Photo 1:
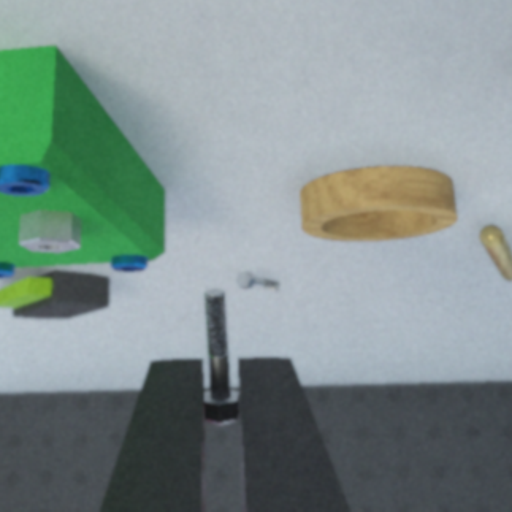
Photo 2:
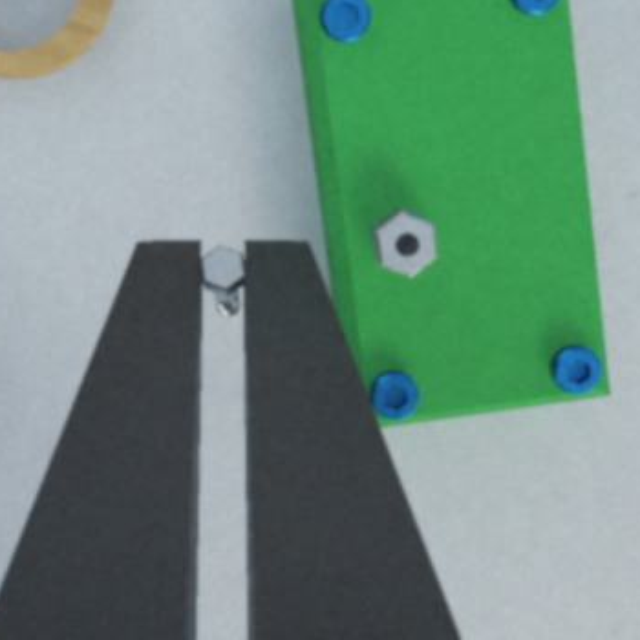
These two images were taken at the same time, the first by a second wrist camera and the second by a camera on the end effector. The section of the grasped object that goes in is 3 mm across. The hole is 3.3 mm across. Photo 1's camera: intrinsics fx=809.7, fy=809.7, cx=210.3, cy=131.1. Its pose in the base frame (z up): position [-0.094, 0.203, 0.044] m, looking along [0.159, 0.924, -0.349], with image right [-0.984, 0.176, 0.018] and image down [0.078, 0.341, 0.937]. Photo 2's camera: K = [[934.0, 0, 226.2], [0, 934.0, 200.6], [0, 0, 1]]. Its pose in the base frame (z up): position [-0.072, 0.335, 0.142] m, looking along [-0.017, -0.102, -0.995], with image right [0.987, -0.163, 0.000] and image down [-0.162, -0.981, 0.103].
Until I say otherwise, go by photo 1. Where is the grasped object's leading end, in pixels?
[214, 291]

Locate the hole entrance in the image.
[49, 247]

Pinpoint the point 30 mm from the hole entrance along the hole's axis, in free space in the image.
[38, 471]

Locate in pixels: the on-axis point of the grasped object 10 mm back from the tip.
[218, 363]

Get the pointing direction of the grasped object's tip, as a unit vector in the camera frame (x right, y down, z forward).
[-0.06, -0.99, -0.10]

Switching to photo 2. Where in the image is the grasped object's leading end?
[228, 306]

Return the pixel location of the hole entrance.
[407, 244]

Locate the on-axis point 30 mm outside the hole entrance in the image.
[464, 289]

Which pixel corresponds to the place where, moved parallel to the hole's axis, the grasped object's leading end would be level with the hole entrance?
[228, 293]

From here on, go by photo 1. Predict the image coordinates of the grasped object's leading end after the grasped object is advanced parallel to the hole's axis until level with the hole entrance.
[213, 233]

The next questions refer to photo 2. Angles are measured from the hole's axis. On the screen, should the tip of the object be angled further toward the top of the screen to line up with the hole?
Yes

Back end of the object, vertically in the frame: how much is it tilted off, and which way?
26.4°, up

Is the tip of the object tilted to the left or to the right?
The tip is tilted to the right.

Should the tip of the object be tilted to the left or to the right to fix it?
The tip should be tilted to the left.

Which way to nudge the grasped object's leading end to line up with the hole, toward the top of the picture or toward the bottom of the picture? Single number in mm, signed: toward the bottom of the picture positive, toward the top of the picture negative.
-6.6

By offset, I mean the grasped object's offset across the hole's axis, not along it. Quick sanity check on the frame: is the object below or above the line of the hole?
Below
